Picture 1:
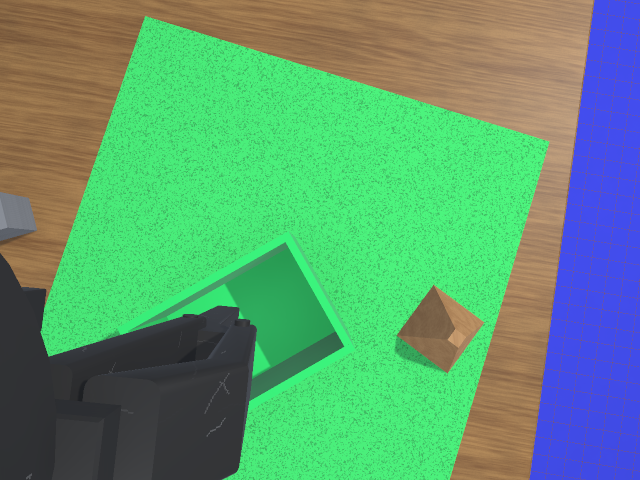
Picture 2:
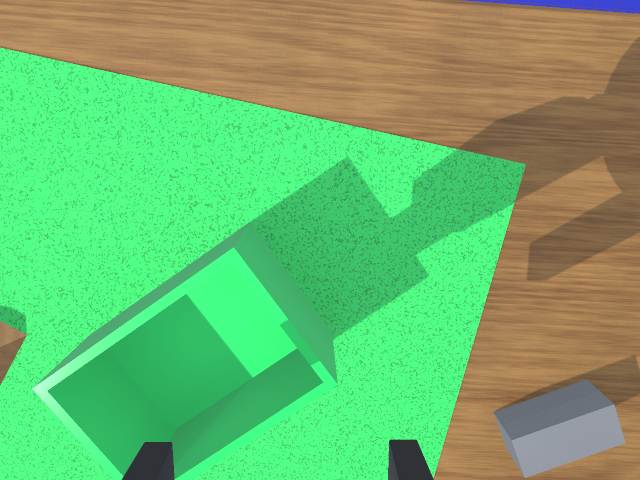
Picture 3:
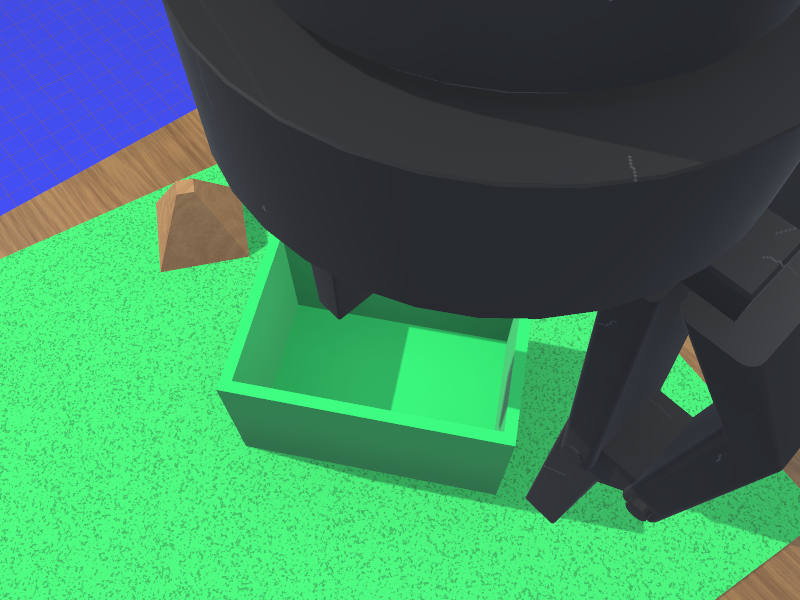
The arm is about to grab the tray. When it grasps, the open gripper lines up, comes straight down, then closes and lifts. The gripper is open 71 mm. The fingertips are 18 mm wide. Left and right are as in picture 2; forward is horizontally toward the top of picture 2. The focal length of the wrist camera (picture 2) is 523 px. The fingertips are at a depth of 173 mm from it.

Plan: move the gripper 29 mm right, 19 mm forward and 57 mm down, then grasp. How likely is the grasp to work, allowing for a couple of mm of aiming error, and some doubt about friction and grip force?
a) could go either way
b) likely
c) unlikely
b

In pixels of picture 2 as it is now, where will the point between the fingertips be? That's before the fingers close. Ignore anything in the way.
(354, 342)

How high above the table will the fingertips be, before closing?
30 mm

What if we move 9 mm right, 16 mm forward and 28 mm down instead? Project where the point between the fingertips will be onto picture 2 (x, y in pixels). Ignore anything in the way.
(308, 380)
